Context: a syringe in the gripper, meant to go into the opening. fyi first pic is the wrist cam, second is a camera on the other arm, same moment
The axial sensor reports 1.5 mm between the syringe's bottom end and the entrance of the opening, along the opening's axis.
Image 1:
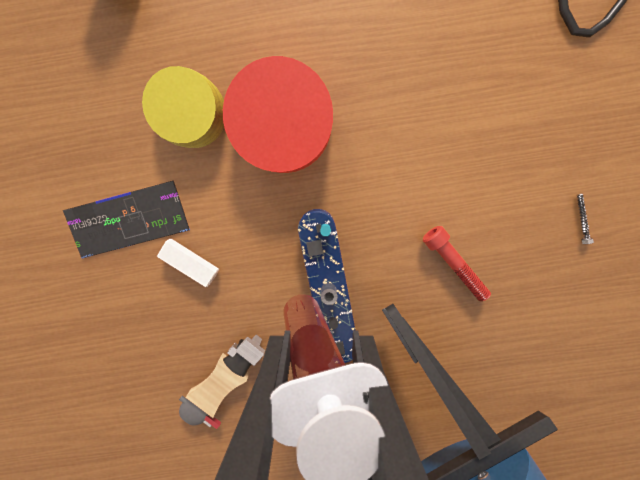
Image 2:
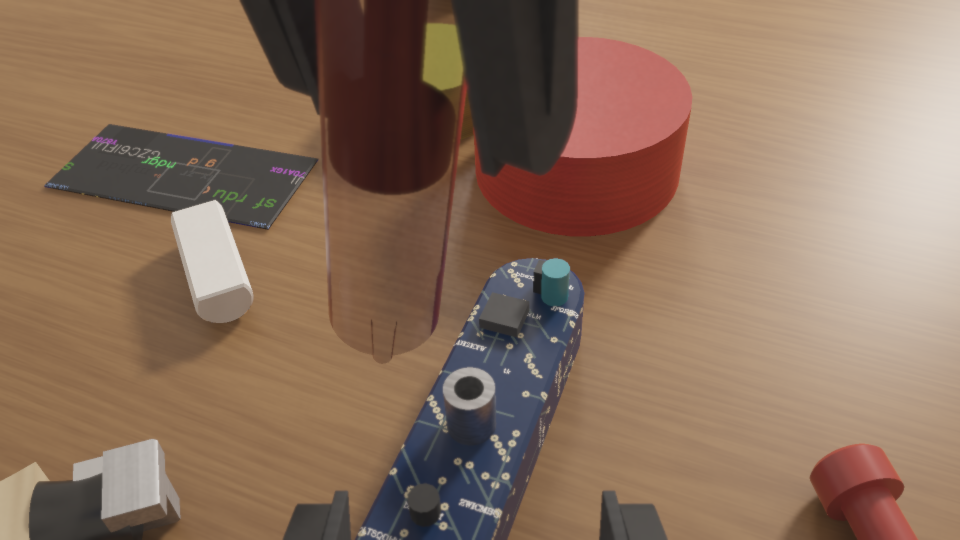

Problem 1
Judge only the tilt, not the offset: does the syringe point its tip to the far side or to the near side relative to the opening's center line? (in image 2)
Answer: Far side
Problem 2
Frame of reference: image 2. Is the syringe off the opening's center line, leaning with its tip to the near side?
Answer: No
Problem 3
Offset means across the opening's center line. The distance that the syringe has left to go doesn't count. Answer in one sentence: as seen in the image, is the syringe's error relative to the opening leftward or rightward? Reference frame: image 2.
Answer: Its error is leftward.
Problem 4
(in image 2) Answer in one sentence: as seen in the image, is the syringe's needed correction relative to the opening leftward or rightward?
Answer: Its needed correction is rightward.
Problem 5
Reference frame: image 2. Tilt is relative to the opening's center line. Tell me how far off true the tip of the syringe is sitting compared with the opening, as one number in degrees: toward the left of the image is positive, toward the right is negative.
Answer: 8°
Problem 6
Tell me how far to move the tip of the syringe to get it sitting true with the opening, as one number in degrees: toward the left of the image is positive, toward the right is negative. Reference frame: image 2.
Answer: -8°
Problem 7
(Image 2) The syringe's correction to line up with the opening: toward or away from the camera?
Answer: Toward
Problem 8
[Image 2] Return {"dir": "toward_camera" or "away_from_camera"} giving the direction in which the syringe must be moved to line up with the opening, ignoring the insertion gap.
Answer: {"dir": "toward_camera"}
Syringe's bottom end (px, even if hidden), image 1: (298, 302)
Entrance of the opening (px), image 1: (329, 296)
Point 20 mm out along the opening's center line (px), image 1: (330, 312)
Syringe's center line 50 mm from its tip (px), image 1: (313, 353)
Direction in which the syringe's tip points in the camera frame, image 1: [-0.17, -0.16, 0.97]
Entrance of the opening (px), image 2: (468, 388)
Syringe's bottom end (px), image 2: (382, 355)
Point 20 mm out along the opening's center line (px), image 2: (462, 299)
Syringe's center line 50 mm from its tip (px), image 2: (392, 103)
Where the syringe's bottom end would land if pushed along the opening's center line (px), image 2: (383, 361)
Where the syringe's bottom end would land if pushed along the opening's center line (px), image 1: (299, 301)
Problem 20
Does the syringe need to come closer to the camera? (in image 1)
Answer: Yes.
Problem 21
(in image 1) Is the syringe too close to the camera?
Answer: No.
